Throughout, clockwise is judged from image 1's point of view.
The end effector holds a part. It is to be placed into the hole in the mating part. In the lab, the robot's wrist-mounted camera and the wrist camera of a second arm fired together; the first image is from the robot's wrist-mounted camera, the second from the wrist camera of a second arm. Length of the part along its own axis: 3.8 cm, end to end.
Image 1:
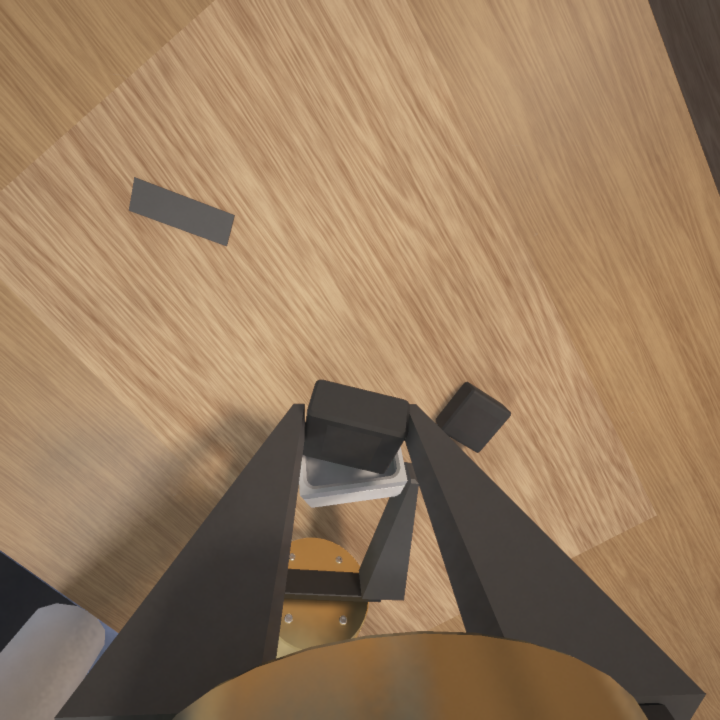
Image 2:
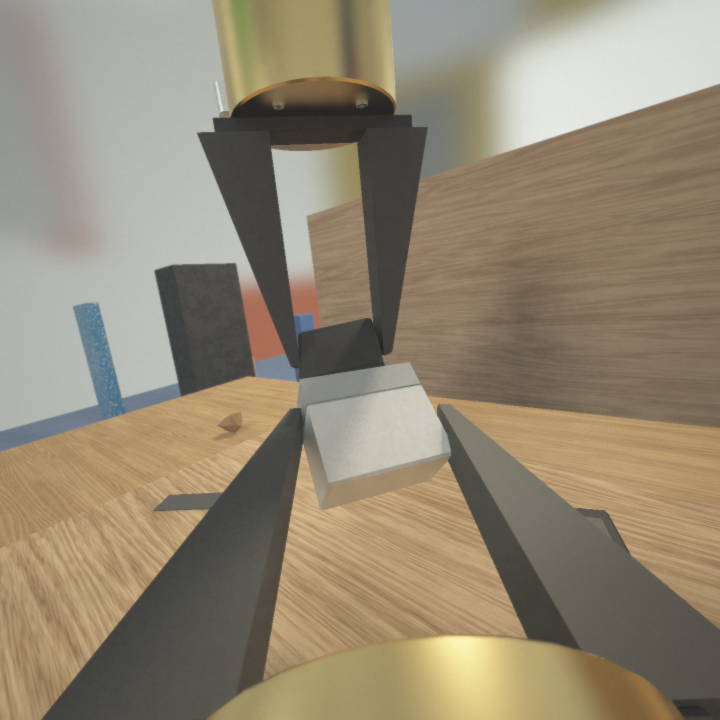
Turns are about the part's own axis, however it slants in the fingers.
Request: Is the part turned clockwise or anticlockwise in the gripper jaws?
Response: clockwise
